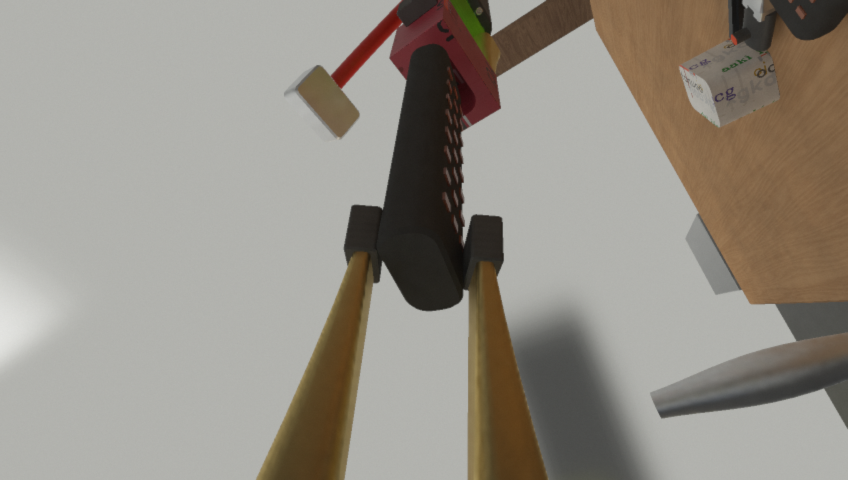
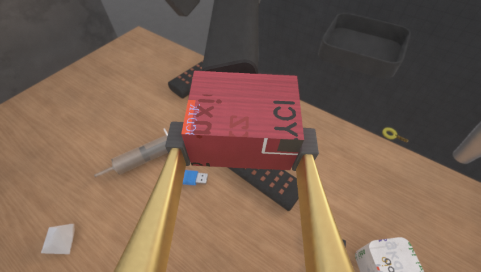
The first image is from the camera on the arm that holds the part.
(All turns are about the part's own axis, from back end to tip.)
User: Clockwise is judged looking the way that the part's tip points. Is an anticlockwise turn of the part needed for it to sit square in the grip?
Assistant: No
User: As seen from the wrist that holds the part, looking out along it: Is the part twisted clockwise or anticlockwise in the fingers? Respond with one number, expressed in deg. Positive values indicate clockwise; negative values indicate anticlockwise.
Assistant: -22
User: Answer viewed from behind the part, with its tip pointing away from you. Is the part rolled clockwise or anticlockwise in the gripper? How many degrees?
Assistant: Anticlockwise, 22°
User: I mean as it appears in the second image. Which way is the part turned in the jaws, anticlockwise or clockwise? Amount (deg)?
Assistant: Clockwise, 22°
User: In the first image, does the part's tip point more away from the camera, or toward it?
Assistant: Away
